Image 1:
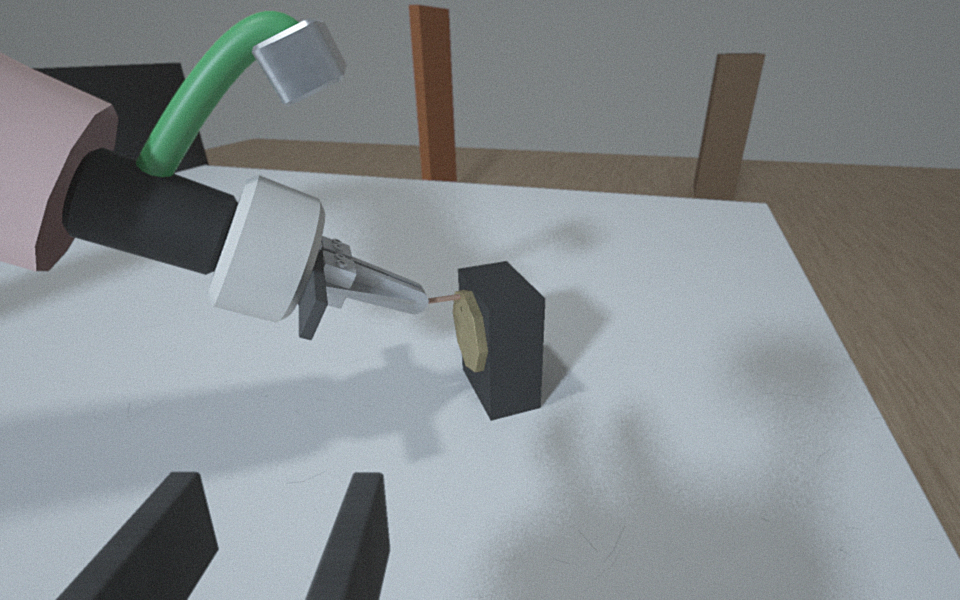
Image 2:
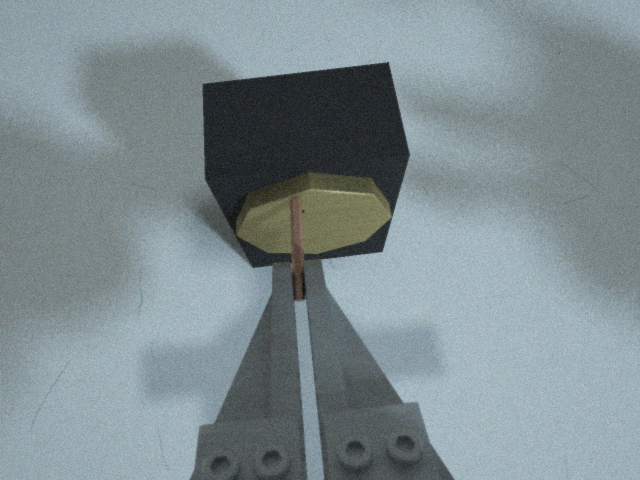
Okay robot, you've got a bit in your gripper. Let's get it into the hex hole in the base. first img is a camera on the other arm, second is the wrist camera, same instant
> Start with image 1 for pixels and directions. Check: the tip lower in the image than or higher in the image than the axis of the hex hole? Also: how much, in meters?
Higher, 0.0075 m

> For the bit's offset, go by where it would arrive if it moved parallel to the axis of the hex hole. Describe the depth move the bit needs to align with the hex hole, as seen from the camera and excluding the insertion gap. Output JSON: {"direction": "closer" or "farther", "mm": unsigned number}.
{"direction": "farther", "mm": 4.0}

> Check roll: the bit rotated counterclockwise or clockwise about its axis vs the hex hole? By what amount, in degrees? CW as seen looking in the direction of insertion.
Unclear from this view: somewhere between 21° clockwise and 12° counterclockwise. I'd look again from closer, or from another side.

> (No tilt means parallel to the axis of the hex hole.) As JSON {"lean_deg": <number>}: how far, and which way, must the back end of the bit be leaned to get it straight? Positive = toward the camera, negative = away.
{"lean_deg": 3}

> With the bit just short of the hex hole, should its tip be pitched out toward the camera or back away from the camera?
Back away from the camera
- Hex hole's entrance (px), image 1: (461, 308)
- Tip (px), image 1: (460, 296)
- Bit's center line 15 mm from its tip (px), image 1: (436, 299)
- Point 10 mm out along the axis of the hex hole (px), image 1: (445, 311)
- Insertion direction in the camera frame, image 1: [0.94, -0.17, 0.28]
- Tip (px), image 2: (295, 200)
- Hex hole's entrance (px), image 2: (298, 211)
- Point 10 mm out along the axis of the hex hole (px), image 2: (301, 241)
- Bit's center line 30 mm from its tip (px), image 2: (299, 299)
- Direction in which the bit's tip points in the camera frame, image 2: [-0.05, -0.93, 0.38]
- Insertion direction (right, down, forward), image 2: [-0.12, -0.92, 0.37]
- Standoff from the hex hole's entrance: 0.0002 m
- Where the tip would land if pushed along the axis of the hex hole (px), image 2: (295, 199)
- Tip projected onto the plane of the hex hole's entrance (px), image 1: (460, 296)
